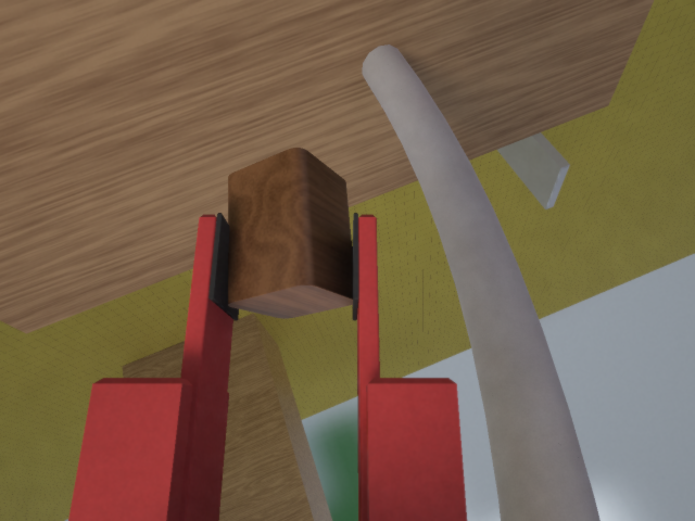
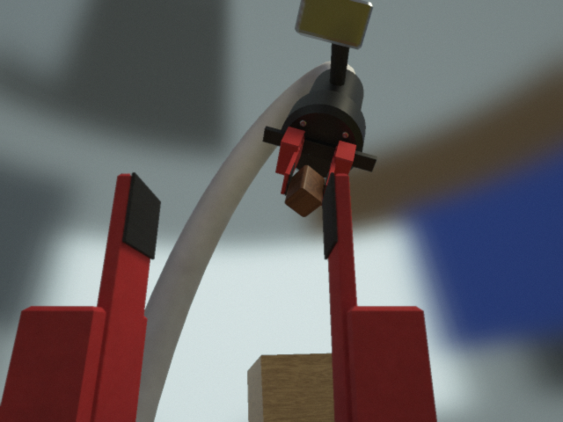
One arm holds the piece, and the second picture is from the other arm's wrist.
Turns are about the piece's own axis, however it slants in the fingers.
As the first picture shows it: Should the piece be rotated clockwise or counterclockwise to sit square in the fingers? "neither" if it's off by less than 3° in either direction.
Clockwise

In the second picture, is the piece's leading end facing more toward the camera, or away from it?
Toward

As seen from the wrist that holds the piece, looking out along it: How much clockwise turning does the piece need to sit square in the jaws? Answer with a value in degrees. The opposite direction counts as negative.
30

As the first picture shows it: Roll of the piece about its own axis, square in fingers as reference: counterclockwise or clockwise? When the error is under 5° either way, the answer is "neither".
Counterclockwise

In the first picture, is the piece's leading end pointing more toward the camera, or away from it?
Away

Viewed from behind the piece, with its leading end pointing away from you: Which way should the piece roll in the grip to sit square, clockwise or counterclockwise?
Clockwise
